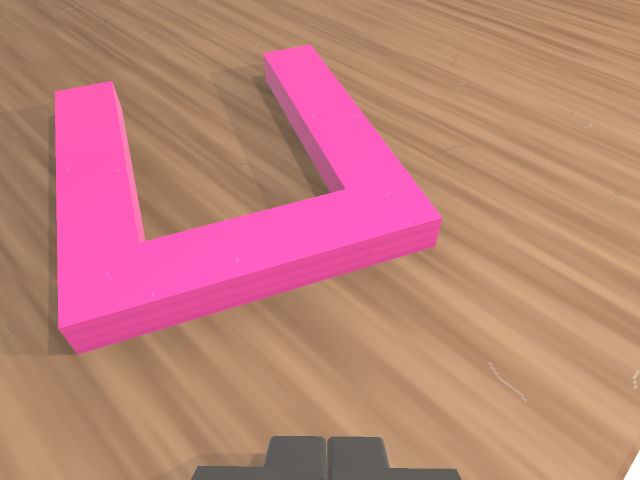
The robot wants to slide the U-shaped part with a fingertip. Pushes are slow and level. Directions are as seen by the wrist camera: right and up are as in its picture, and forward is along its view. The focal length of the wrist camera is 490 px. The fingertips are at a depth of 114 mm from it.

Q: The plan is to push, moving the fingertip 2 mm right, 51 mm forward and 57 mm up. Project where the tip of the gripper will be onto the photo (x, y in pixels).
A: (330, 220)

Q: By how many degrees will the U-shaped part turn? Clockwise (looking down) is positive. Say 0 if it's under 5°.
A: -11
